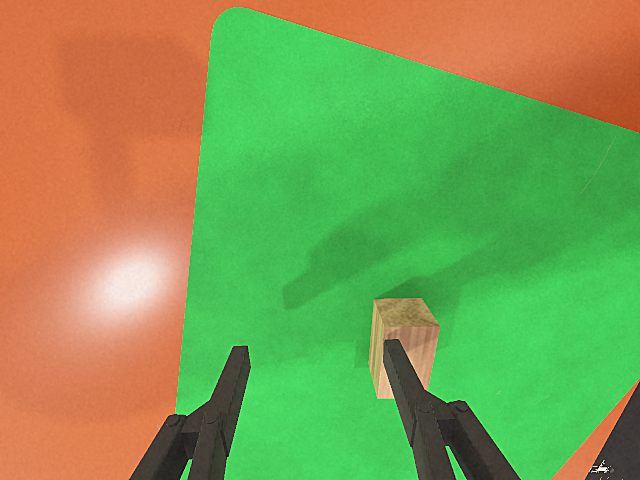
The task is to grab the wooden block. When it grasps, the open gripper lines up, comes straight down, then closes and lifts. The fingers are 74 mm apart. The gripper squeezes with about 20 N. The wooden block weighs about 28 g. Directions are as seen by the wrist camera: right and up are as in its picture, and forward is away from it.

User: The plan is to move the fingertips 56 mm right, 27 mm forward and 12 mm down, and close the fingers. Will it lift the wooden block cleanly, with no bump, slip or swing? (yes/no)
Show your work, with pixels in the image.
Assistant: Open fingertips: [346, 357] and [459, 352]
Their height above the table: 12 mm
Way in: clear.
The fingers overlap it by 16 mm from their tips.
Width at the pads: 30 mm
Once gripped, the pads press on it head-on.
Weight: about 28 g
Center of mass: [399, 347], 8 mm horizontally from the middle of where it's gripped
The pads can hold that.
Answer: yes
